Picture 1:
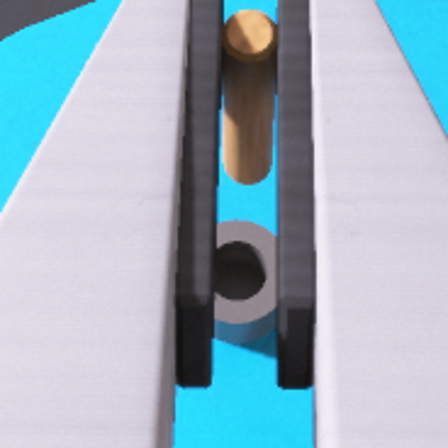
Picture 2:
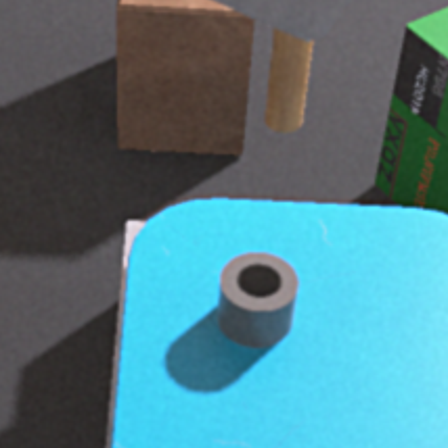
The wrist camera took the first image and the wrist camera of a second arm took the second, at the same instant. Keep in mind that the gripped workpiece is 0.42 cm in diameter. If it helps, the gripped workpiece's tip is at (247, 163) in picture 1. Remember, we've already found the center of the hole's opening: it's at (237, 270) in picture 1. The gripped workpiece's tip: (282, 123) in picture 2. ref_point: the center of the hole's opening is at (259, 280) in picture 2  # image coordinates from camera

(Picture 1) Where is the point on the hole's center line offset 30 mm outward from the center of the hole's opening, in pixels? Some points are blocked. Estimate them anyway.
(237, 165)
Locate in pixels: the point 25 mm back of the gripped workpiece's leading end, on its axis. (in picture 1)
(249, 46)
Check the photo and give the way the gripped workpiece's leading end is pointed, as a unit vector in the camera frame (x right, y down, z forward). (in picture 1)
[-0.01, 0.52, 0.86]
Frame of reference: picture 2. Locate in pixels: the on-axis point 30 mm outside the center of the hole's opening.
(279, 101)
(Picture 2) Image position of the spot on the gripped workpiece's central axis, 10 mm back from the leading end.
(291, 51)
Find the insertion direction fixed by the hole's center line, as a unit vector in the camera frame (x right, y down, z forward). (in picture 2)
[-0.07, 0.67, 0.74]
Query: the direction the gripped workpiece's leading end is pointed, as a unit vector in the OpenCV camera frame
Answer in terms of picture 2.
[-0.07, 0.67, 0.74]
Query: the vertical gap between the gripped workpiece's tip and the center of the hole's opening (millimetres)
28 mm
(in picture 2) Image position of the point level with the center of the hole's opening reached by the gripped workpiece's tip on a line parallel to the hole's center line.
(263, 287)
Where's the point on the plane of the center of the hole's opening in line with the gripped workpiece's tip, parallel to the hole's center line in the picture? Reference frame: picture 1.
(246, 261)
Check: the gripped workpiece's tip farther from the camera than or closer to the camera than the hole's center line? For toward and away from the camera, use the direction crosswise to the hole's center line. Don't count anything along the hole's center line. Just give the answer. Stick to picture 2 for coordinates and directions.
closer
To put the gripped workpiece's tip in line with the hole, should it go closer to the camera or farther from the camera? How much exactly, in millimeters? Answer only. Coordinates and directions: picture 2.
farther, 1 mm
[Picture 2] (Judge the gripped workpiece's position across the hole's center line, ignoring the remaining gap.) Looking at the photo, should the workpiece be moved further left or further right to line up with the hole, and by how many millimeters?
Further left, 1 mm
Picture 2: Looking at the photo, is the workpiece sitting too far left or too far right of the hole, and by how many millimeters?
Too far right, 1 mm
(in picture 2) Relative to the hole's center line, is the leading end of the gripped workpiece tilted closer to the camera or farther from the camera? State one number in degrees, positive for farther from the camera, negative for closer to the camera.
0
